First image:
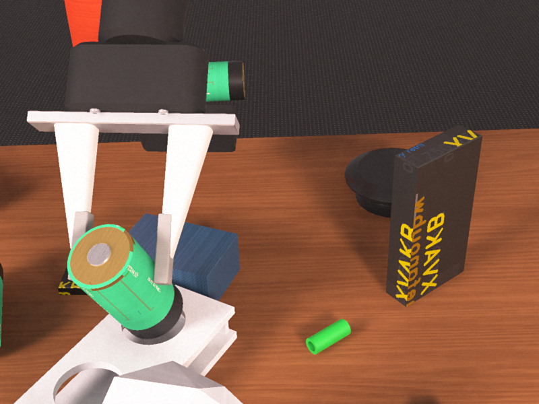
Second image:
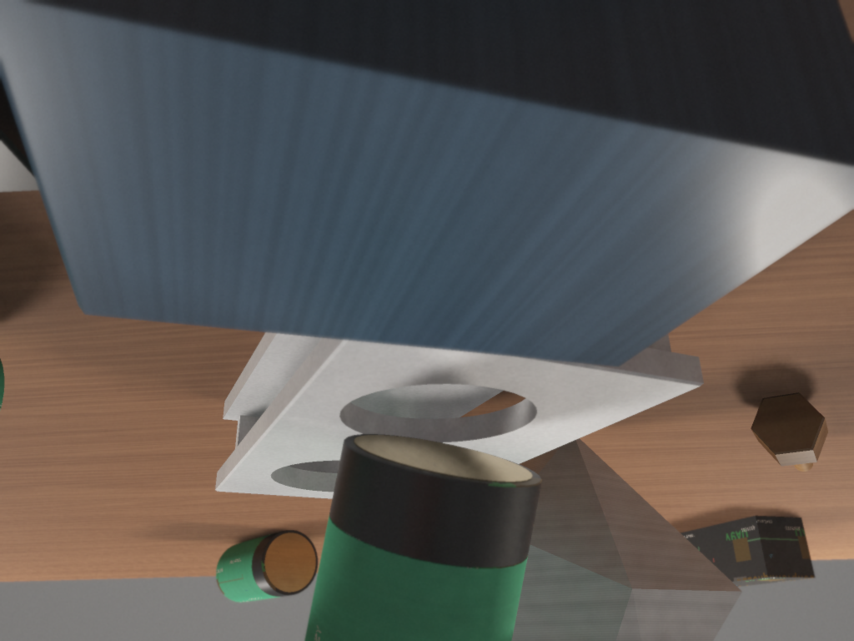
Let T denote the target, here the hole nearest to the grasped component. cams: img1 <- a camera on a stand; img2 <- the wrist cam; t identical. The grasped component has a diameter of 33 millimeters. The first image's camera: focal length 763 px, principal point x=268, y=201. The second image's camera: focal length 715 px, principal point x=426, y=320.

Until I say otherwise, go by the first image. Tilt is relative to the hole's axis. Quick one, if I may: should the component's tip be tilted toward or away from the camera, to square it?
Toward
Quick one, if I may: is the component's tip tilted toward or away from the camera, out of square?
Away
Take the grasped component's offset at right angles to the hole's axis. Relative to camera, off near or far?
Far
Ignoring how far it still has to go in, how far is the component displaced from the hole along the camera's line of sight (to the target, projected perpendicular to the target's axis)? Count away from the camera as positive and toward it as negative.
+1.3 mm
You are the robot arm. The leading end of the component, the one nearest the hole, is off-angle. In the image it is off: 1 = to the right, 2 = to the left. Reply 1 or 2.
1
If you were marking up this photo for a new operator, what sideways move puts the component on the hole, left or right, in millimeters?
Left, 1.1 mm
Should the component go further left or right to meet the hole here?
left
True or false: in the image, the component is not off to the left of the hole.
True
